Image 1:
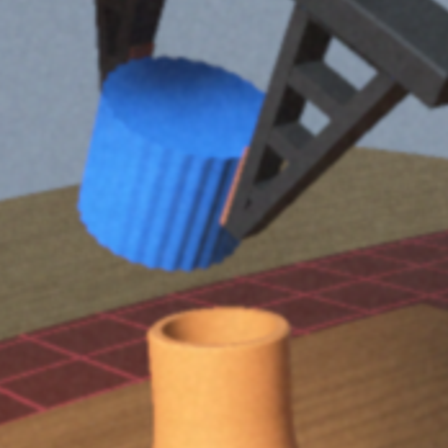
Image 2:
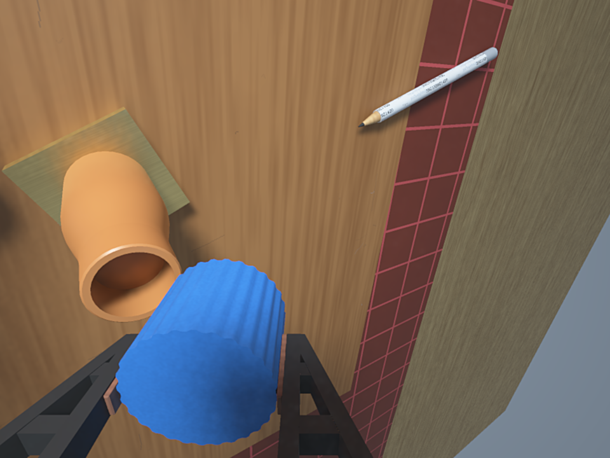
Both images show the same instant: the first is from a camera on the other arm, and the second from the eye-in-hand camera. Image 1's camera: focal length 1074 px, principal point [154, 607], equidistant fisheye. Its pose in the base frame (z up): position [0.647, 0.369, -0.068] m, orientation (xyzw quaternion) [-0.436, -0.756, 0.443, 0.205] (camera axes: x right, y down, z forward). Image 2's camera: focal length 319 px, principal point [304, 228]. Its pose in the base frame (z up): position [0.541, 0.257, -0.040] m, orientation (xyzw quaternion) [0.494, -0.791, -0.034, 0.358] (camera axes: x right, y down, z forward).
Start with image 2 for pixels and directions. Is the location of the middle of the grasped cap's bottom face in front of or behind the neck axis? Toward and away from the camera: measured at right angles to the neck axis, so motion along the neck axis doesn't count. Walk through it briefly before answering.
Image 2: leading end at [227, 310], neck at [135, 285]
Image 1: leading end at [161, 214], neck at [218, 326]
Let g be the gap along the axis, d the offset away from image 2's camera, and s the offset to the right in image 2
s ≈ 18.6 mm
In image 2 it looks 13.1 mm out along the axis: 0.56 g + 0.82 d - 0.14 s = 13.1
In image 1 it looks 21.9 mm out along the axis: 0.96 g + 0.22 d + 0.19 s = 21.9
Solving: g = 17.5 mm, d = 7.2 mm
So: behind
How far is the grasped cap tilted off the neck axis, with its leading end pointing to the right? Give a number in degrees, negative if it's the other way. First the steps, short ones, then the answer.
Leading end at [227, 310]
20 mm back along its center line: [206, 369]
If it were straight, that would be at [258, 363]
The difference has a component of 50.8 px to the left
At about 4.93 px/mm, that's 50.8 / 4.93 = 10.3 mm
Its tail end leans asin(10.3 / 20) = 31° that way, so its leading end points to the right
So: 31
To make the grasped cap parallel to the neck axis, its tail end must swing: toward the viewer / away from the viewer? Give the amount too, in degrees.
away, 11 degrees
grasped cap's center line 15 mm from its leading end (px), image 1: [179, 152]
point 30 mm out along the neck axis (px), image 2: [155, 364]
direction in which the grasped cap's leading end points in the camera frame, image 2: [0.00, -0.40, 0.92]
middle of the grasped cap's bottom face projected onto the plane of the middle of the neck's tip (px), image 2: [207, 276]
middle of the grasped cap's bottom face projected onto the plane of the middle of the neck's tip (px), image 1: [168, 303]
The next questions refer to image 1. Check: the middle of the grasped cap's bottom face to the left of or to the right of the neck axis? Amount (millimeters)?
left, 9.0 mm
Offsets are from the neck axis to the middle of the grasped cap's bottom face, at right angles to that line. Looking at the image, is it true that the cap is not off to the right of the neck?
Yes
